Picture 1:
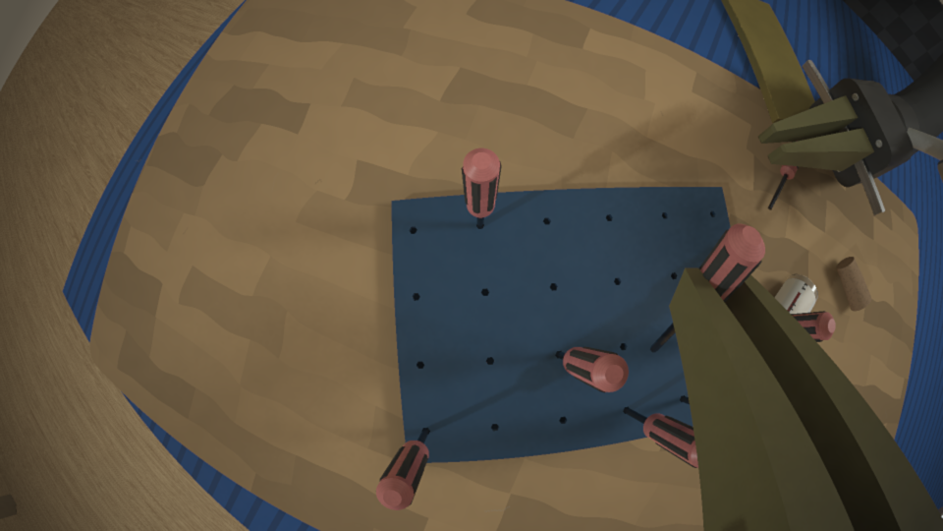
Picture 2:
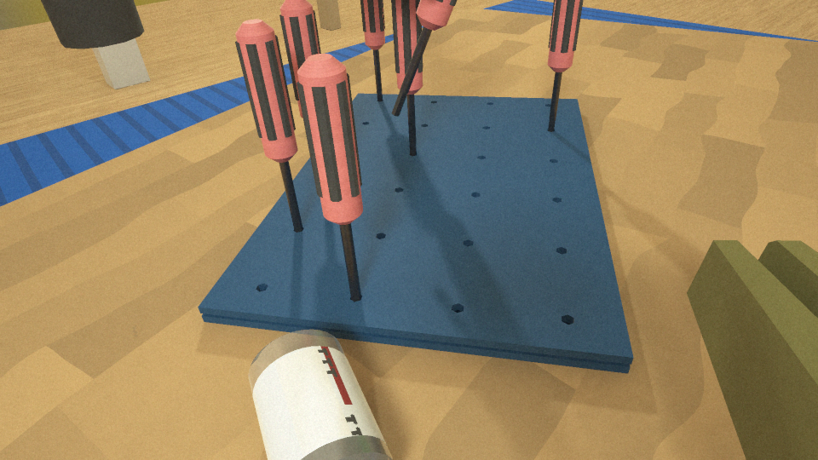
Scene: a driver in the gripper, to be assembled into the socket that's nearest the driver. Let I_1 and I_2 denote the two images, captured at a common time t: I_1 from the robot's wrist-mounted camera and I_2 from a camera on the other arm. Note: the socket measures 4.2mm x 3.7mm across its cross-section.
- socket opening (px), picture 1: (623, 346)
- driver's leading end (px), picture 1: (653, 349)
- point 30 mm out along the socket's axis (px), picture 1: (648, 350)
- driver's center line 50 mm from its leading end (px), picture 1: (704, 294)
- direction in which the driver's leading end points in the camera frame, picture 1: [0.08, 0.53, 0.85]
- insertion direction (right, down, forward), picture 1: [0.00, 0.16, 0.99]
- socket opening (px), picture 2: (399, 190)
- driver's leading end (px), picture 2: (395, 114)
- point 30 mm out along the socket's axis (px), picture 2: (394, 125)
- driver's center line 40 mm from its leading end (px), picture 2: (433, 12)
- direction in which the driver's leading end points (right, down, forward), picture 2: [-0.35, 0.74, 0.57]
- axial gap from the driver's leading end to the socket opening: 34.5 mm
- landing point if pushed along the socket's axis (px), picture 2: (400, 190)
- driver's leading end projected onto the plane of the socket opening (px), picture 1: (623, 345)
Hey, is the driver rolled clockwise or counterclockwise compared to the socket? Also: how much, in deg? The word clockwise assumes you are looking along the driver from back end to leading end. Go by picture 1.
Unclear from this view: somewhere between 22° clockwise and 16° counterclockwise. I'd look again from closer, or from another side.
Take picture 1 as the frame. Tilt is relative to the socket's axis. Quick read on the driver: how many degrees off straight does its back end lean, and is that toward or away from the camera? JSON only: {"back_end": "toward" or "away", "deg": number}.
{"back_end": "toward", "deg": 9}
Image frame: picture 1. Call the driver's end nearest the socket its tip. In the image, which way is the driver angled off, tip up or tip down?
Tip down
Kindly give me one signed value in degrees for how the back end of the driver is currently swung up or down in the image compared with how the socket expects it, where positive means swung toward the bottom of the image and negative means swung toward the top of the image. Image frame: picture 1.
-21°
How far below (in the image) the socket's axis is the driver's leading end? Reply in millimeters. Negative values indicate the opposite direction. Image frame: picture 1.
-0.6
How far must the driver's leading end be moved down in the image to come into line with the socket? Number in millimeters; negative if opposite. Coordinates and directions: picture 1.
+0.6
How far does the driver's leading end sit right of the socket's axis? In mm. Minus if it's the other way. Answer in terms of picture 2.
+0.6
